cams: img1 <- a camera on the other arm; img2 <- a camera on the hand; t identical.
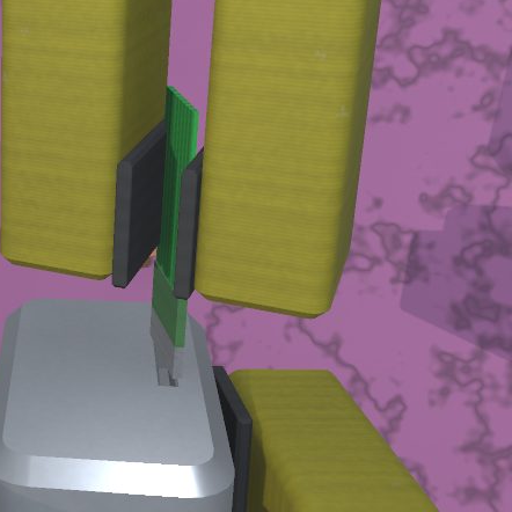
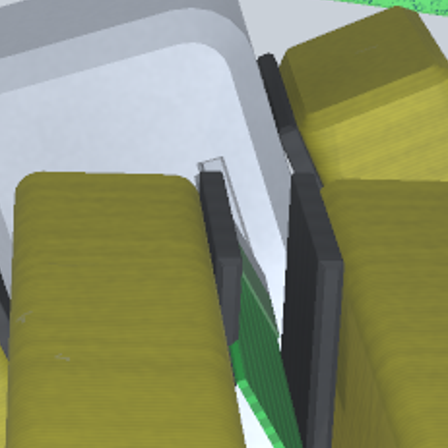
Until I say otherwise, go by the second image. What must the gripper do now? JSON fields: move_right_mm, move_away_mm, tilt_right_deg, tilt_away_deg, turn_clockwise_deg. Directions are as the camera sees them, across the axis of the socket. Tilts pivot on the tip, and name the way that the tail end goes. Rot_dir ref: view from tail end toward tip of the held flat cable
{"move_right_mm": 0.0, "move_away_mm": 0.1, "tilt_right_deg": -1, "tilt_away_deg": -1, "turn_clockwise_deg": 11}
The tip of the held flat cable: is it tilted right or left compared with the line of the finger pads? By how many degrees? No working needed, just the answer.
0°
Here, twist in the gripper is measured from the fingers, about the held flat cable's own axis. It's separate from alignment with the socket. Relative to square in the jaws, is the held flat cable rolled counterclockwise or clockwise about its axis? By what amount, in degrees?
counterclockwise, 29°
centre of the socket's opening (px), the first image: (165, 361)
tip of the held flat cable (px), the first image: (165, 355)
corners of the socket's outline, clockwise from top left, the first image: (155, 339), (169, 339), (175, 385), (160, 384)
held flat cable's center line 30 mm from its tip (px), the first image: (181, 112)
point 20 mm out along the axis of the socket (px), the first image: (173, 202)
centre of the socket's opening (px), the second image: (229, 223)
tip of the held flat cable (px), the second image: (229, 225)
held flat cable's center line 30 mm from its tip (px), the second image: (274, 431)
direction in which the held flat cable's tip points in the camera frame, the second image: [0.06, -0.28, 0.96]
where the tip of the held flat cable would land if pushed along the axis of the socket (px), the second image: (229, 222)
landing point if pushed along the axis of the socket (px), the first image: (165, 360)
